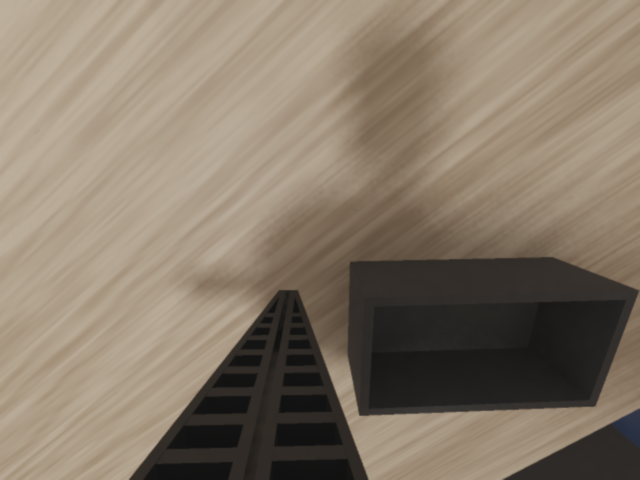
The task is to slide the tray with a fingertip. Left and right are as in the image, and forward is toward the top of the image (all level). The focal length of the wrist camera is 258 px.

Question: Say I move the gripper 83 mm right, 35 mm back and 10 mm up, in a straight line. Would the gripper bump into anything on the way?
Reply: Yes.
